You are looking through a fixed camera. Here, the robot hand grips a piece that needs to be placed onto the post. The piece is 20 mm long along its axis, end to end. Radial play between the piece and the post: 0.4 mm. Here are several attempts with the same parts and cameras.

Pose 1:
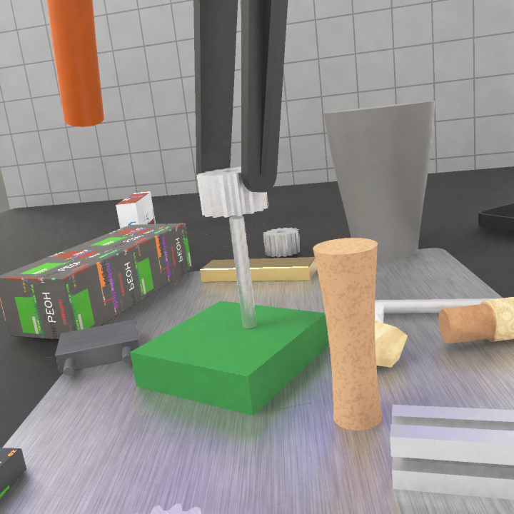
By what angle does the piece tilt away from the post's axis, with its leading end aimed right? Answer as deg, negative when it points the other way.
0
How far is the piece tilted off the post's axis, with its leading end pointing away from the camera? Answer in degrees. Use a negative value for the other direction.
0
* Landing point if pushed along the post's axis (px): (236, 216)
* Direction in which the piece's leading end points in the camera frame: [0.11, 0.96, 0.25]
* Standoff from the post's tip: 3 mm

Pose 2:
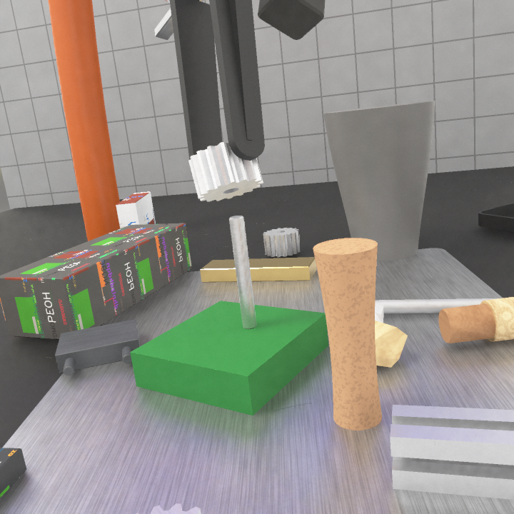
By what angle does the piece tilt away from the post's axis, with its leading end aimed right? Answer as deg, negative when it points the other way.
8
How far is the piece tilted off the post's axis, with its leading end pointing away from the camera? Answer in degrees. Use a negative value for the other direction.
-21
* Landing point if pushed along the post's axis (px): (234, 216)
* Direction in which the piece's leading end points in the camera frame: [0.26, 0.96, -0.10]
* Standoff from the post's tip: 13 mm

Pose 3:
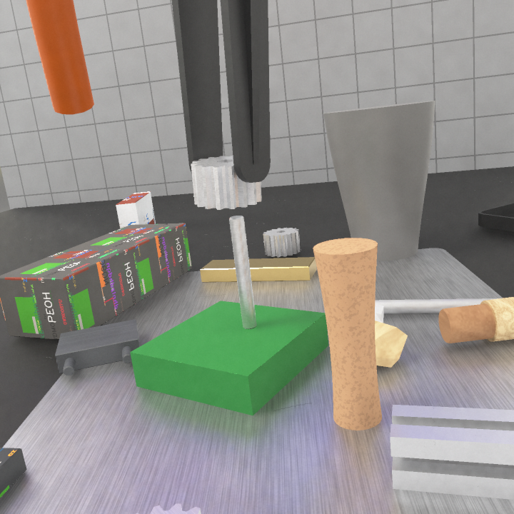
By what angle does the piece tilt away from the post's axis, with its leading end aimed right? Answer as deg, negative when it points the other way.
-3
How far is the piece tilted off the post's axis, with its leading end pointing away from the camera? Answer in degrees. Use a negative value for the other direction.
5
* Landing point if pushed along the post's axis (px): (230, 218)
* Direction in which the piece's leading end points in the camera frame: [0.05, 0.94, 0.33]
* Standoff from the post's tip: 9 mm
